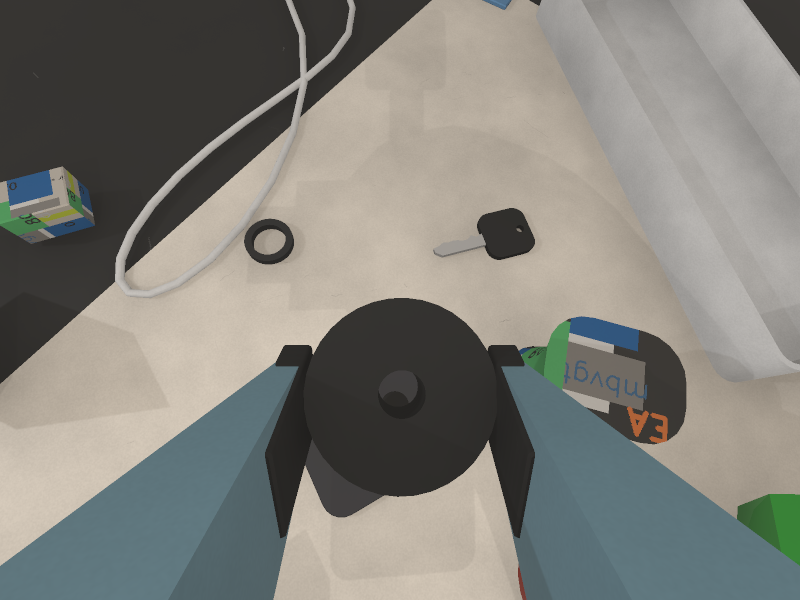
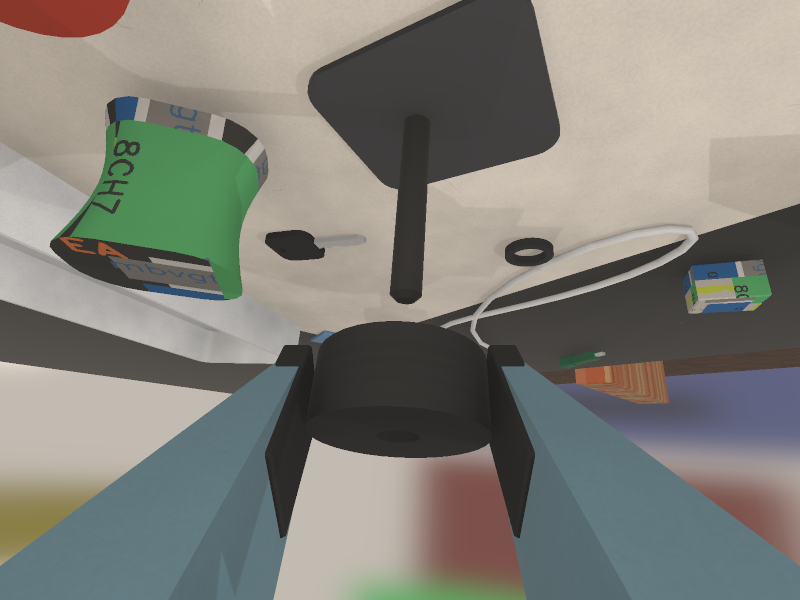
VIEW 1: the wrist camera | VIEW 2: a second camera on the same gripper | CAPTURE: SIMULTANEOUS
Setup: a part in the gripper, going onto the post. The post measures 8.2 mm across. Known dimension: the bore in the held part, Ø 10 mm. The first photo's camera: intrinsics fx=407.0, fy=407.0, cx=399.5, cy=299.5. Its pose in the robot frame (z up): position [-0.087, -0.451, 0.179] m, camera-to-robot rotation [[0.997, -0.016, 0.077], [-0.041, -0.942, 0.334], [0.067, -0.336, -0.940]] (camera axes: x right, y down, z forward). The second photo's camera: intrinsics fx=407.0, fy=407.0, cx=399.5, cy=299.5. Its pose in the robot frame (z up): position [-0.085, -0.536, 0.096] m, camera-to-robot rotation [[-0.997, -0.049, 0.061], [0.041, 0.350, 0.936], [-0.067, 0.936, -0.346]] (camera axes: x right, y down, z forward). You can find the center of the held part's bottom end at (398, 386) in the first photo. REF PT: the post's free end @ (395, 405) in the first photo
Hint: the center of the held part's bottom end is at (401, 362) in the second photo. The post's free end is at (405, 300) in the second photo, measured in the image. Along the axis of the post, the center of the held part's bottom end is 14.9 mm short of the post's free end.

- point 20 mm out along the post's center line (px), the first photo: (399, 397)
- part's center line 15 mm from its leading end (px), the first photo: (401, 392)
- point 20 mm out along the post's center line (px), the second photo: (400, 381)
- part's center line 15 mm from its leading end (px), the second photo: (398, 423)
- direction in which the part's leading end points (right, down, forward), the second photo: [0.05, -0.84, 0.55]
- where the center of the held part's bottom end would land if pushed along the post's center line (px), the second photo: (405, 305)
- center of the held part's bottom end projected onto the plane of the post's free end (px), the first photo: (394, 393)
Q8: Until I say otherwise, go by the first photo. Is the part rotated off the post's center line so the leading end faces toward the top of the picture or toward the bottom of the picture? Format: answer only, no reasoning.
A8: up
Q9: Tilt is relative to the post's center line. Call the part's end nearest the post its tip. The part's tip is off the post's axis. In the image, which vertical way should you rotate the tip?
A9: Down
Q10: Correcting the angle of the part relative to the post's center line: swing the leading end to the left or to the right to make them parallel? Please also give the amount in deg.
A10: left, 1°
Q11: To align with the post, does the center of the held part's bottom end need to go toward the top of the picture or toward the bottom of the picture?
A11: down
